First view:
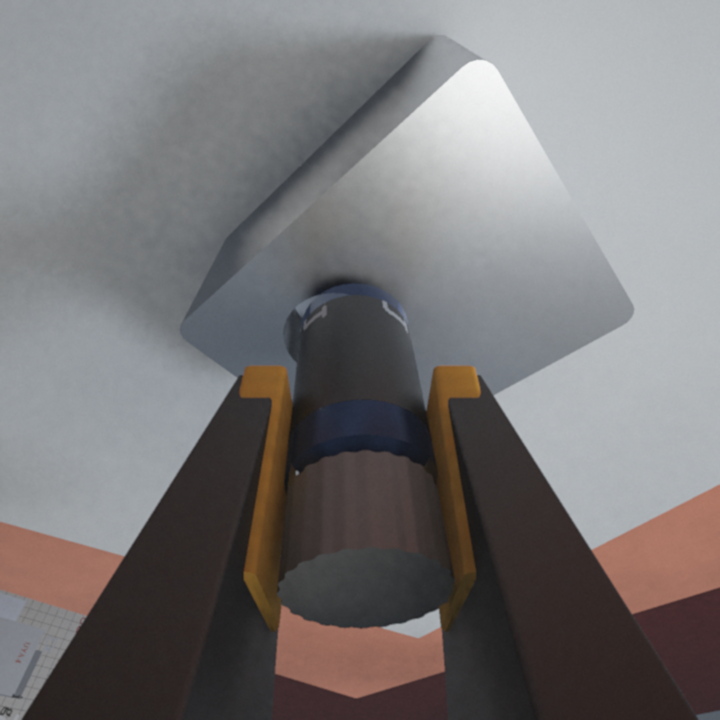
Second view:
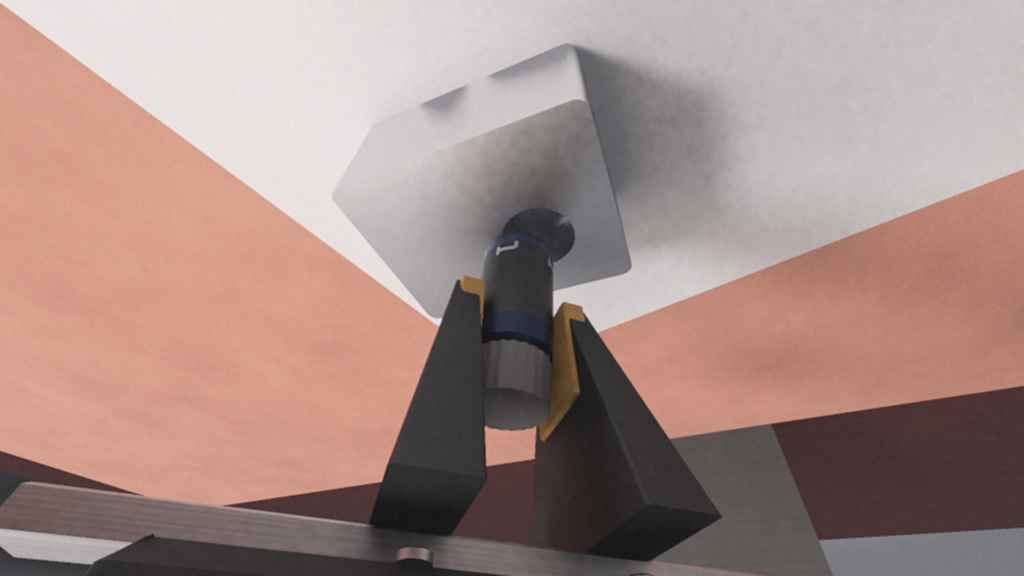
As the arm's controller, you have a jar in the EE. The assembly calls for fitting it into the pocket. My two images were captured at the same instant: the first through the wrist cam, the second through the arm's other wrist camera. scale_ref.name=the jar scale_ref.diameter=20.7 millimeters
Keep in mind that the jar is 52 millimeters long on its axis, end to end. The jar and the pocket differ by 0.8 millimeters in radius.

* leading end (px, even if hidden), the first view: (354, 324)
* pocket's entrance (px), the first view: (336, 338)
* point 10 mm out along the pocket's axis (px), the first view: (334, 369)
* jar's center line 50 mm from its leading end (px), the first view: (365, 576)
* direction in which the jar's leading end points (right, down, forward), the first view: [-0.04, -0.63, 0.77]
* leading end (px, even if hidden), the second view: (519, 255)
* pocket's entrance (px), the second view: (538, 238)
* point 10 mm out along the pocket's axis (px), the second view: (538, 260)
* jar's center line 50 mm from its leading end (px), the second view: (506, 403)
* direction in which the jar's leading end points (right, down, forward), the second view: [0.07, -0.71, 0.70]
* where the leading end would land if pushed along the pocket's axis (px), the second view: (519, 248)
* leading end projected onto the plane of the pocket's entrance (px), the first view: (354, 315)
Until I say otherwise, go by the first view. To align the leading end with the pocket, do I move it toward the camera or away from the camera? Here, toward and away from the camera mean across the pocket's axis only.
away
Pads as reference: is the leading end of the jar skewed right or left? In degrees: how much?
left, 2°
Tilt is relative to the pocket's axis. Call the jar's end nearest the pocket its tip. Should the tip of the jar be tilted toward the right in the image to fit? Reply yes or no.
yes
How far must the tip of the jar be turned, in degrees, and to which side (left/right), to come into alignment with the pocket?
2 degrees, right
